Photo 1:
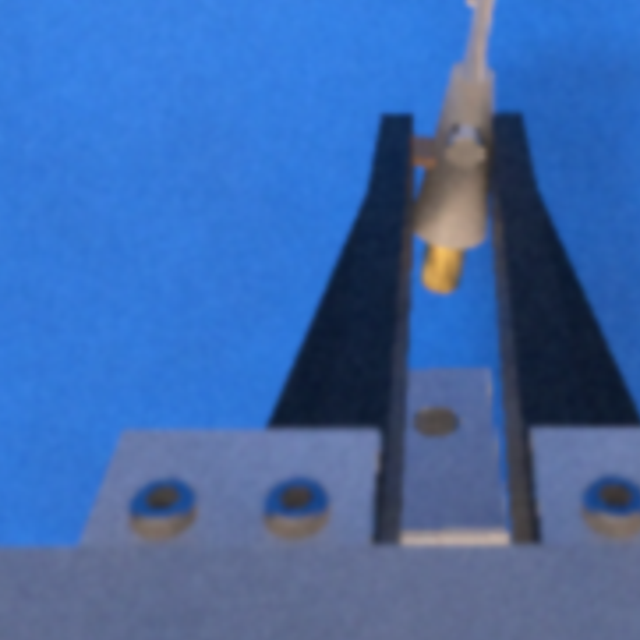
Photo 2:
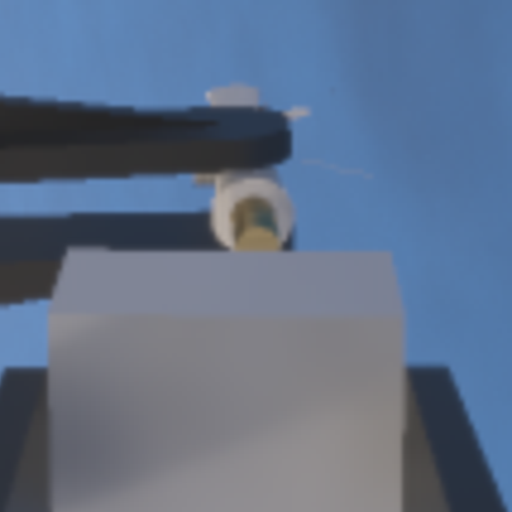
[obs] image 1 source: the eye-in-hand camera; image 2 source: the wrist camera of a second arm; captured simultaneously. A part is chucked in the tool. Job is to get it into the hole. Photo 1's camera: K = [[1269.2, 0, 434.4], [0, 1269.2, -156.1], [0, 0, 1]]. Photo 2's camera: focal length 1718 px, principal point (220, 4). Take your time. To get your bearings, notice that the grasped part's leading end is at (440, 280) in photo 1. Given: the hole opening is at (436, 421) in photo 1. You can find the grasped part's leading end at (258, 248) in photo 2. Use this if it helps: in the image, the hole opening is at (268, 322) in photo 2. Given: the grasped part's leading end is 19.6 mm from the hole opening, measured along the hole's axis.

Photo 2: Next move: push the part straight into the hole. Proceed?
Not yet. Tilt the part's back end 4° right and 9° away from the camera, pivoting on its tip. Move the part 1.0 mm right and 0.7 mm away from the camera. Then guide it straight in.
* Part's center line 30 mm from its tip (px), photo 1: (476, 53)
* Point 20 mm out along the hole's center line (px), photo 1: (434, 273)
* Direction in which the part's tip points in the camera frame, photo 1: [-0.14, 0.96, 0.25]
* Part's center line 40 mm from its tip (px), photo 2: (235, 102)
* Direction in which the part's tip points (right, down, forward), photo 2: [0.05, 0.34, -0.94]
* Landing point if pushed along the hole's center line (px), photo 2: (258, 316)
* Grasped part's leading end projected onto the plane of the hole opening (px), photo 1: (441, 426)
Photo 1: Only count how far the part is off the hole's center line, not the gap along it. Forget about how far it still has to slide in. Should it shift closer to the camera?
No
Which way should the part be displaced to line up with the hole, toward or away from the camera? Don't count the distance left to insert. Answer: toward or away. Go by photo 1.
away
